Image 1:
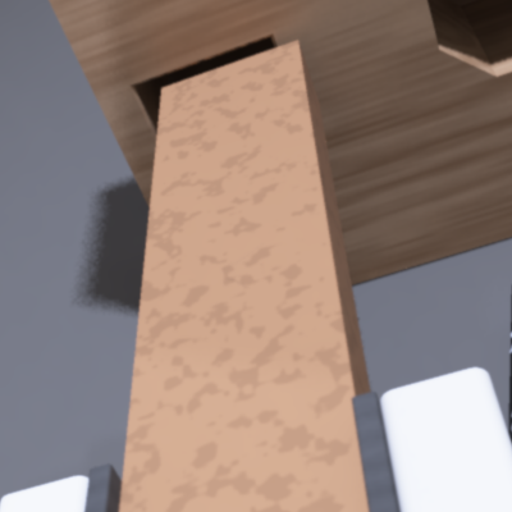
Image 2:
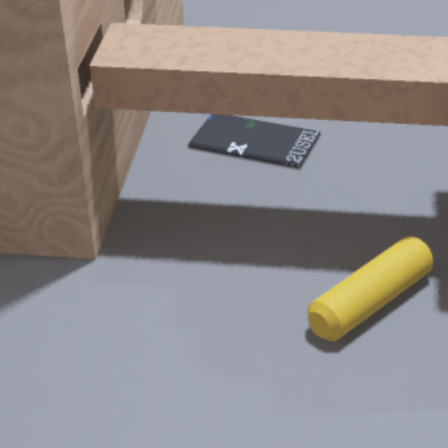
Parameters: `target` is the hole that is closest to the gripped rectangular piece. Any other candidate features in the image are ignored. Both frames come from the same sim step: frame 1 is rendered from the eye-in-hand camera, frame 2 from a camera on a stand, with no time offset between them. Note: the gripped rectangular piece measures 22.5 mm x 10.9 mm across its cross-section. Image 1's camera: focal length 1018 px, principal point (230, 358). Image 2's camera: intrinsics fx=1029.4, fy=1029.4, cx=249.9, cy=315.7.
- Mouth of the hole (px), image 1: (214, 94)
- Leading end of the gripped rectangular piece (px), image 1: (240, 95)
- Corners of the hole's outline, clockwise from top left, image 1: (133, 87), (271, 37), (294, 102), (161, 148)
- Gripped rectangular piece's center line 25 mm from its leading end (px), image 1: (244, 172)
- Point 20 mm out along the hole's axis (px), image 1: (214, 154)
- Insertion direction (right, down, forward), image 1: [-0.01, -0.63, 0.78]
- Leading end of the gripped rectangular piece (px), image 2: (103, 64)
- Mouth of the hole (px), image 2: (92, 68)
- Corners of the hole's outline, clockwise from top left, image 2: (101, 24), (106, 67), (84, 114), (78, 70)
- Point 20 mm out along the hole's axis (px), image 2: (176, 72)
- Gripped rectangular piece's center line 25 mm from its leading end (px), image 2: (205, 69)
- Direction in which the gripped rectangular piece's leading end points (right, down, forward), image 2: [-0.99, -0.07, 0.10]
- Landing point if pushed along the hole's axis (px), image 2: (97, 64)
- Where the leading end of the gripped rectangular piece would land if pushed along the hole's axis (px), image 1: (240, 91)
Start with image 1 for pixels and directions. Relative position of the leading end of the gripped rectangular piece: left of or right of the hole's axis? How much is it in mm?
4 mm right
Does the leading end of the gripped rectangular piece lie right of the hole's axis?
Yes
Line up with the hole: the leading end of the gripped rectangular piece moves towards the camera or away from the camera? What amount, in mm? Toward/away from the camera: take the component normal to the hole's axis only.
0 mm
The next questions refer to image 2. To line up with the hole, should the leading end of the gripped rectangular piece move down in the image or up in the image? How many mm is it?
1 mm down
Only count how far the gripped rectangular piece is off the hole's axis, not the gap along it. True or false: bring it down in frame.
True
